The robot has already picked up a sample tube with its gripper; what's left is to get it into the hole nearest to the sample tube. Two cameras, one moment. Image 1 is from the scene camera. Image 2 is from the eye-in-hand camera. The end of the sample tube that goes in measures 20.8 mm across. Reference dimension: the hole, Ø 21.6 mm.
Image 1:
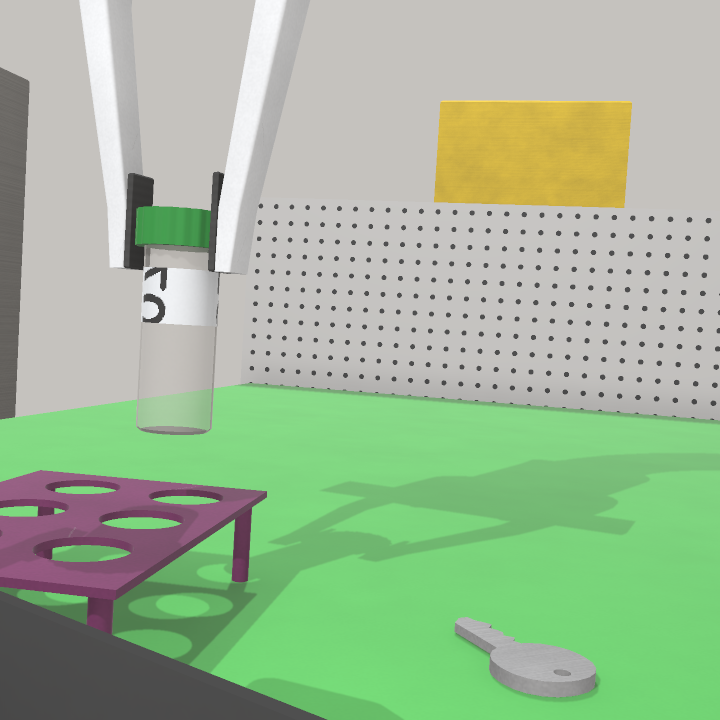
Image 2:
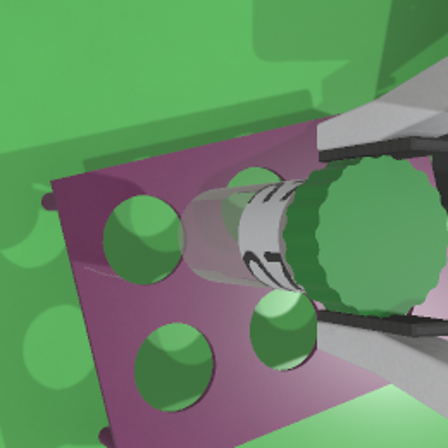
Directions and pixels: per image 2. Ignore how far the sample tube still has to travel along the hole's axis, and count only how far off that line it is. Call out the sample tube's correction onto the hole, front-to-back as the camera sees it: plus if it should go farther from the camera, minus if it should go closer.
-9.6 mm
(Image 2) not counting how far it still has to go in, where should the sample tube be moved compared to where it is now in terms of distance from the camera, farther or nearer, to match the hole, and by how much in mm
nearer, 9.6 mm
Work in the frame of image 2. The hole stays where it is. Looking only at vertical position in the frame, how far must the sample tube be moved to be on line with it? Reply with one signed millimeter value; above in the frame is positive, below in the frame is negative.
-1.4 mm
